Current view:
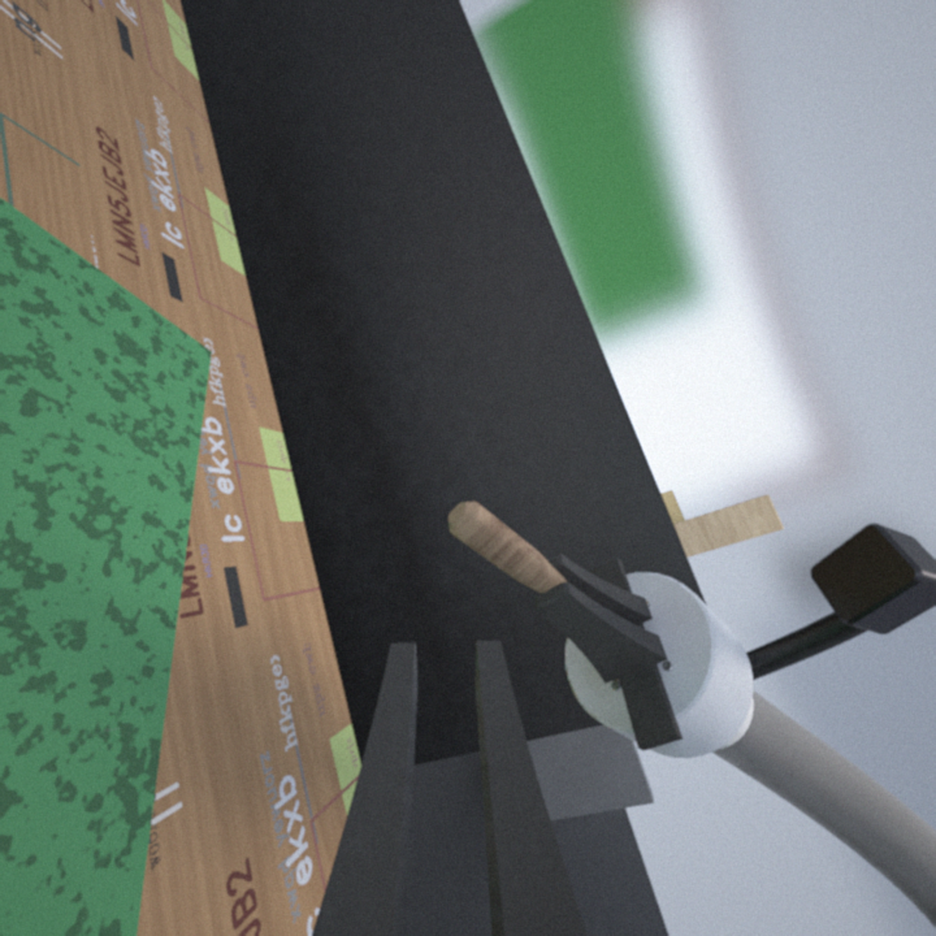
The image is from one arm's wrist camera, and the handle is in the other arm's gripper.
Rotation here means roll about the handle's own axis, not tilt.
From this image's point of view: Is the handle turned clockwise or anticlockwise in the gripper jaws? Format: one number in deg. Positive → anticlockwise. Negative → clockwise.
19
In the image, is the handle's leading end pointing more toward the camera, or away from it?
toward
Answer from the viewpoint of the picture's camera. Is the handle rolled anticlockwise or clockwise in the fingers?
anticlockwise
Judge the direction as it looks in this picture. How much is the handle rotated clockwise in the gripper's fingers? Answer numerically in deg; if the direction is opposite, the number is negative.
-19
